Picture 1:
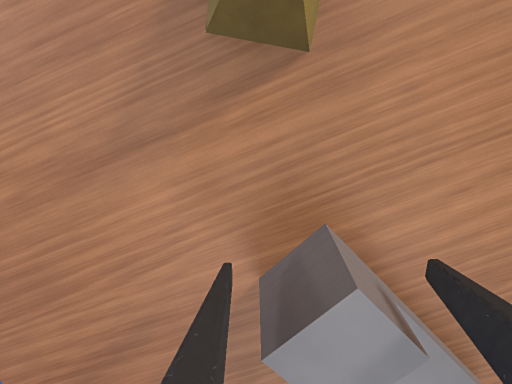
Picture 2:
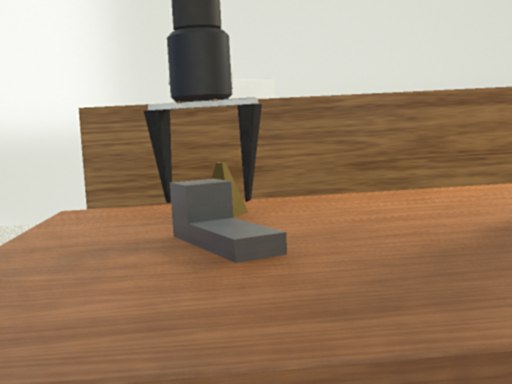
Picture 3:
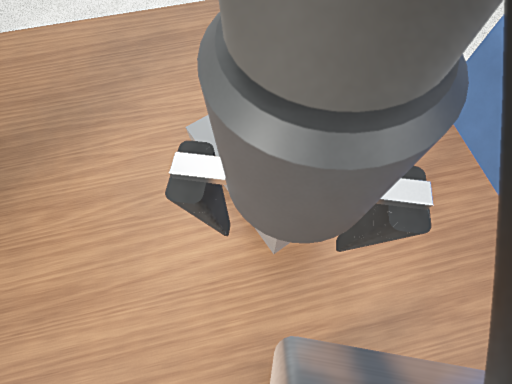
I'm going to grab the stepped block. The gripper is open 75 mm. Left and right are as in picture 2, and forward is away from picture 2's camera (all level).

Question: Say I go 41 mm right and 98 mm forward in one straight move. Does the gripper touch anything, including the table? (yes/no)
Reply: yes
